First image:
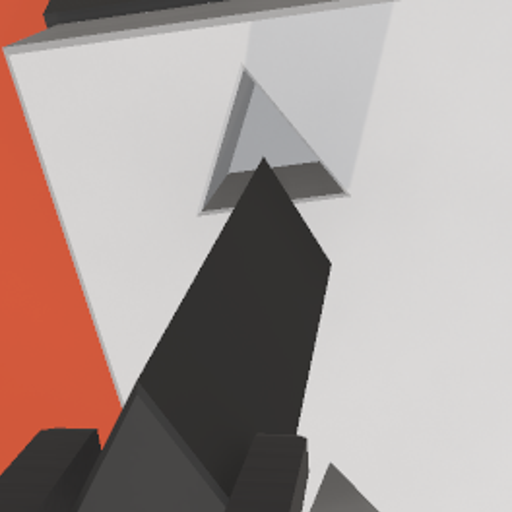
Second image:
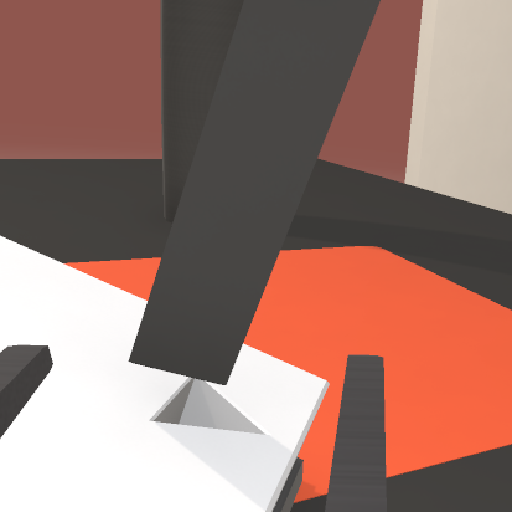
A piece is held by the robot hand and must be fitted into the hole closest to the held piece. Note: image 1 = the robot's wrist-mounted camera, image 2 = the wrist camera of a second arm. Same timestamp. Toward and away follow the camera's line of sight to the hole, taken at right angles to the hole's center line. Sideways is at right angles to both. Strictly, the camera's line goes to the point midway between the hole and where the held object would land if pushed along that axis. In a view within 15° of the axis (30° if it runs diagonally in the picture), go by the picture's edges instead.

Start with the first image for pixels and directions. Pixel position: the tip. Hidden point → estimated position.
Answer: (268, 227)
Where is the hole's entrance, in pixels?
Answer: (263, 160)
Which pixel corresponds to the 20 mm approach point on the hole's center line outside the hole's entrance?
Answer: (246, 188)
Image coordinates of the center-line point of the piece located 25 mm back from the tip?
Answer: (252, 267)
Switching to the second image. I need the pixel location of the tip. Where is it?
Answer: (178, 360)
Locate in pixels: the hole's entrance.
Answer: (207, 407)
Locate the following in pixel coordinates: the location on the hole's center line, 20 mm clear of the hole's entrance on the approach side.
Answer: (230, 343)
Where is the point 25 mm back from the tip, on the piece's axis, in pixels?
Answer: (208, 277)
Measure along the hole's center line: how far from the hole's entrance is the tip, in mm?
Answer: 9 mm
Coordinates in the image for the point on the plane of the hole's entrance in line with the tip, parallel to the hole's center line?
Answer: (168, 390)
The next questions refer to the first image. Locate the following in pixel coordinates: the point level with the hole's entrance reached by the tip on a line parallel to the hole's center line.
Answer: (275, 213)
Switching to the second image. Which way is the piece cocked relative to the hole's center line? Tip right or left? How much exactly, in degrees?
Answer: 1° left
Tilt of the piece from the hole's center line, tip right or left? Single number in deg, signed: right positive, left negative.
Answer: -1
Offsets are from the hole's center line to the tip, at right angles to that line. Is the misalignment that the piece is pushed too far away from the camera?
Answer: Yes
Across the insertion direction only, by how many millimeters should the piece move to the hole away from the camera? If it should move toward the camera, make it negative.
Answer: -2 mm
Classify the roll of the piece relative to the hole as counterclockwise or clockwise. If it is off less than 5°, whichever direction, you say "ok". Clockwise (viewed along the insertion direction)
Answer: Clockwise
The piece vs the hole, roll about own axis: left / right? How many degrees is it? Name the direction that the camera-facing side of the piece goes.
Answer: 9° left
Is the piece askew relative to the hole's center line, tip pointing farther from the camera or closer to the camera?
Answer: Farther
